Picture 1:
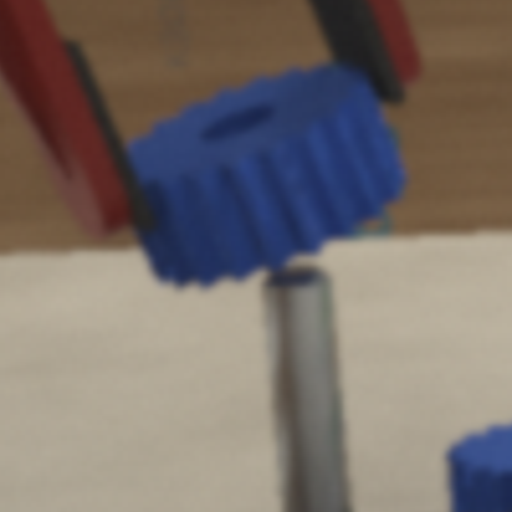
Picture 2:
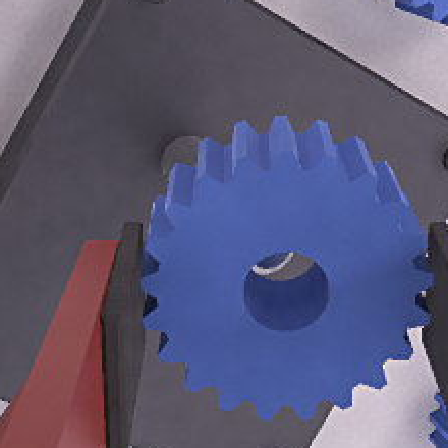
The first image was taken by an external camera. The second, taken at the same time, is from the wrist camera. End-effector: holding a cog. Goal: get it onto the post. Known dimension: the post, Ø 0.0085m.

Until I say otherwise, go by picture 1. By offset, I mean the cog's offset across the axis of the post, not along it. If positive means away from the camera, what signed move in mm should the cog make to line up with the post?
-2.0 mm

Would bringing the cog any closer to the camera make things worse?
No

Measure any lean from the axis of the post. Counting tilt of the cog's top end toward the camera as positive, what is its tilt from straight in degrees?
7°

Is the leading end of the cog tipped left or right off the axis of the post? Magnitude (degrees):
17° right

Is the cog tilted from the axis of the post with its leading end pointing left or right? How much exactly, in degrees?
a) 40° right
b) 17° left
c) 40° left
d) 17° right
d

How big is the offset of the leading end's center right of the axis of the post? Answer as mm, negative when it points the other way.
-1.3
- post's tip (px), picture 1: (295, 269)
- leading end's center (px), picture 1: (280, 225)
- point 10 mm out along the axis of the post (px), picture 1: (288, 188)
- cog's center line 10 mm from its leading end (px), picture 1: (249, 151)
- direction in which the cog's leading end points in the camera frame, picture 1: [0.31, 0.88, 0.36]
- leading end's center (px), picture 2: (280, 244)
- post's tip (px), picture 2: (269, 246)
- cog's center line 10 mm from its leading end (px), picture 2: (284, 277)
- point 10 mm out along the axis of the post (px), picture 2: (298, 276)
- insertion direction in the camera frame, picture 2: [-0.31, -0.30, 0.90]
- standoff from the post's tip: 5.2 mm
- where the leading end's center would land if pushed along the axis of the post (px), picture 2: (266, 230)
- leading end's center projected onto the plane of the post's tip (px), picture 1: (284, 267)

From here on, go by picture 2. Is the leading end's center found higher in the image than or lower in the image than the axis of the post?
higher

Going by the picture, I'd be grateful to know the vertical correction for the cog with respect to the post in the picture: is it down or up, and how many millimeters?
Down, 2.4 mm
